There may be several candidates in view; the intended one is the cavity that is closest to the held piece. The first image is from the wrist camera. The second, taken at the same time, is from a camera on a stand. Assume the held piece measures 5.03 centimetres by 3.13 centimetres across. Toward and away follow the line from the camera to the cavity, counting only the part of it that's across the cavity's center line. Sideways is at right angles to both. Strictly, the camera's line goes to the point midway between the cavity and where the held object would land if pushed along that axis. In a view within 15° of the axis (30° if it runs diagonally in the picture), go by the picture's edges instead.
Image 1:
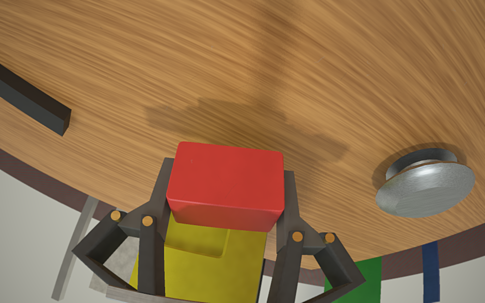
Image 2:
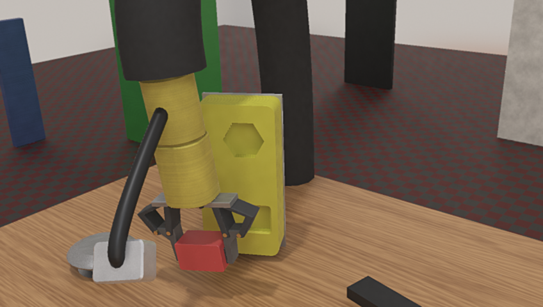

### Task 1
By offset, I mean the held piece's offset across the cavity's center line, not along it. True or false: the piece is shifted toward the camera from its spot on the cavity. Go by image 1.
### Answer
True
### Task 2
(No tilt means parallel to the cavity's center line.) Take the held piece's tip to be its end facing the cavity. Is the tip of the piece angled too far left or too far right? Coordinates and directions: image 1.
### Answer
Too far left
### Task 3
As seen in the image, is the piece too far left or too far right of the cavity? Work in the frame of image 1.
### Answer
Too far right
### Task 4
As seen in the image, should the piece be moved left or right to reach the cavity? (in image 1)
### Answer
Left
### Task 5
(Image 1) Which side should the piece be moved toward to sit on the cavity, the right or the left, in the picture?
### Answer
left
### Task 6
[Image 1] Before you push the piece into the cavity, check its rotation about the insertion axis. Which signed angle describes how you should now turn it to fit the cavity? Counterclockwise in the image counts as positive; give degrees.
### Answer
-6.8°
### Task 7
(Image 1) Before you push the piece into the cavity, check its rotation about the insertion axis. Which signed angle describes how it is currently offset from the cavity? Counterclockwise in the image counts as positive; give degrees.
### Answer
+6.8°
